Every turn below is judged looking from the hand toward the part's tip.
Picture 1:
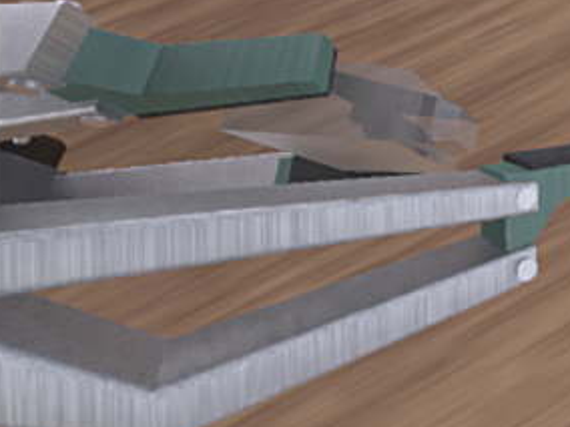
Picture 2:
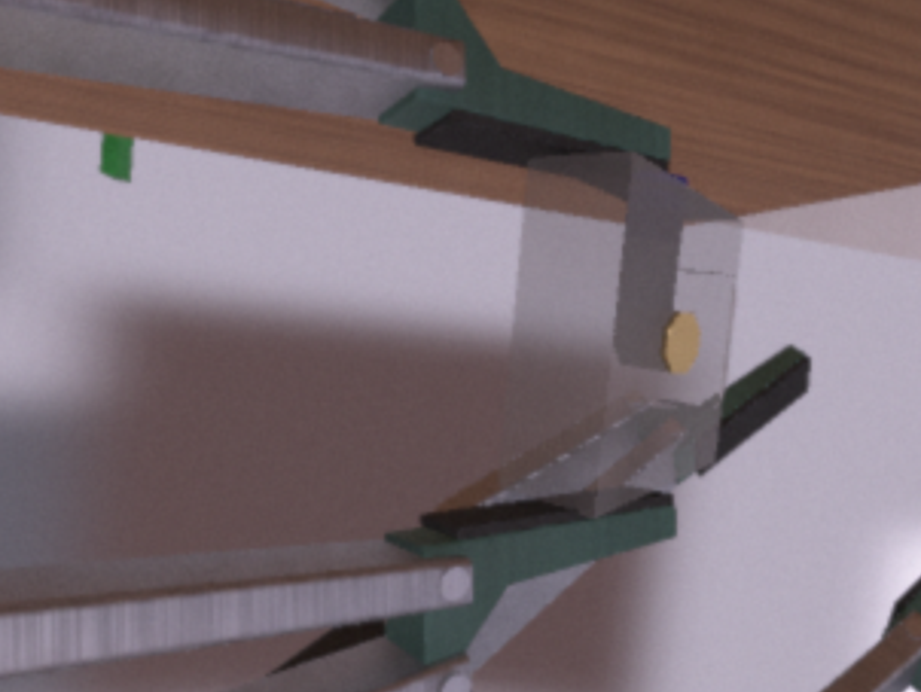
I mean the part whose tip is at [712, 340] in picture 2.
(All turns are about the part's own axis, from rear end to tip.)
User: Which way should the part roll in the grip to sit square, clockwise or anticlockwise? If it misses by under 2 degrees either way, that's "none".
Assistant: Anticlockwise
